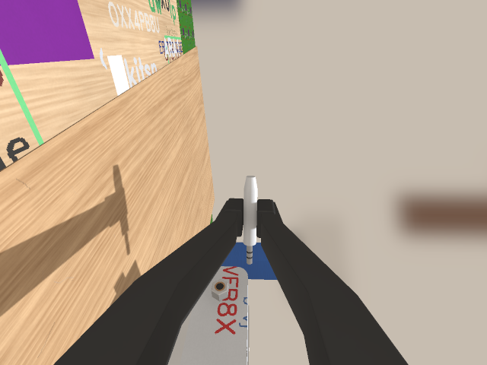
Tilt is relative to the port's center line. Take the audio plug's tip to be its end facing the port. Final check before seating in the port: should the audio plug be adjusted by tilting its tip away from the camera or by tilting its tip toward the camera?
It should be adjusted by tilting its tip 14° away from the camera.

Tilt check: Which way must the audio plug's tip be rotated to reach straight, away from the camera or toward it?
The tip must be rotated 14° away from the camera.

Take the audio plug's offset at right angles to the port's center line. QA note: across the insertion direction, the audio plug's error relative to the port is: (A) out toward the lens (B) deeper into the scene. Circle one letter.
B

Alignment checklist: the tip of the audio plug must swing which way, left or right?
right

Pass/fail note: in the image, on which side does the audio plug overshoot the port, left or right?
Right

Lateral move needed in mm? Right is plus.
-17.6 mm
